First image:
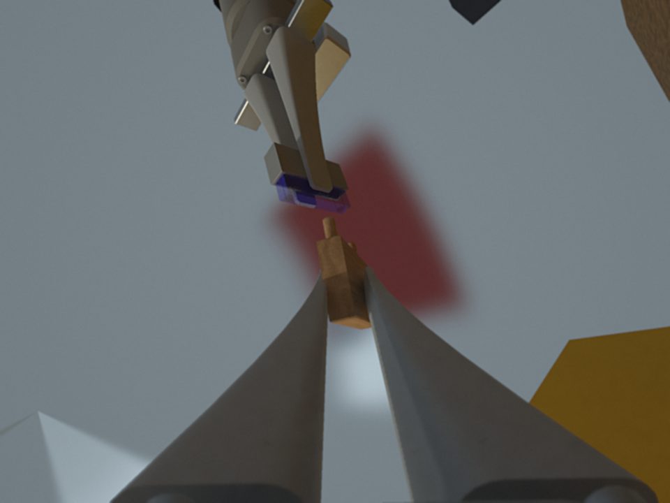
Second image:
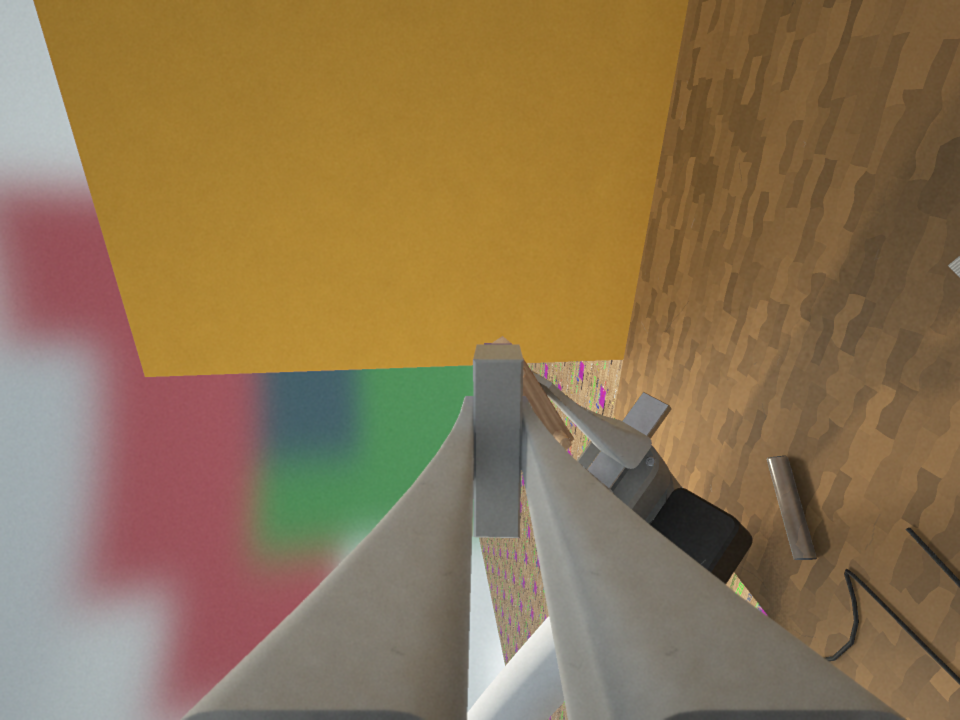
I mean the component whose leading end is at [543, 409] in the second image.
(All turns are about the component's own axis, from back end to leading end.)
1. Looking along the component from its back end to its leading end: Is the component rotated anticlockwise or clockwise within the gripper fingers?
anticlockwise
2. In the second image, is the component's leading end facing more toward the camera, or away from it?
toward
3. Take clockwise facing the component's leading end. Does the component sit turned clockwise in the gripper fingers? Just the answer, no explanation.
yes
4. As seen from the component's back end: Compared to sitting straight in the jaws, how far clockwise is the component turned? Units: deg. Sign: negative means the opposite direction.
-18
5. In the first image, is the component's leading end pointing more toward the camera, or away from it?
away
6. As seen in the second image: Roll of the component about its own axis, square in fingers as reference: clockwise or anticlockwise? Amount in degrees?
18 deg clockwise
